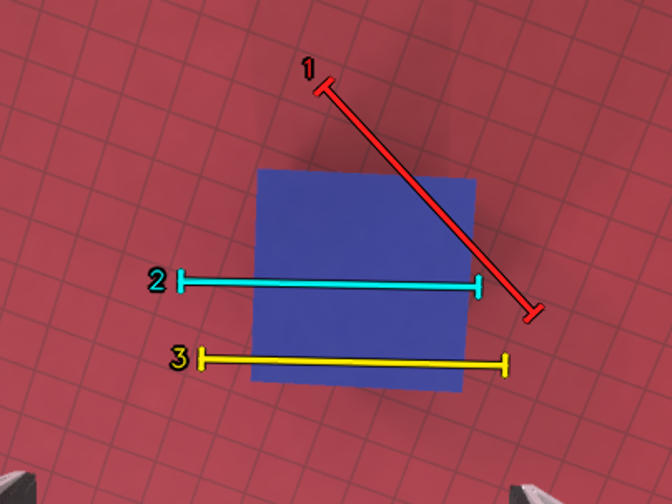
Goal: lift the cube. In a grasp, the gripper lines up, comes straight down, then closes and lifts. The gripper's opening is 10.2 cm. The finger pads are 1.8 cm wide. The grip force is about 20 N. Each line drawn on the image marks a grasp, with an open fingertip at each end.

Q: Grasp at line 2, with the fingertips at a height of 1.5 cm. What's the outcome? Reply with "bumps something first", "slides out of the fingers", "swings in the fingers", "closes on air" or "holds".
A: holds
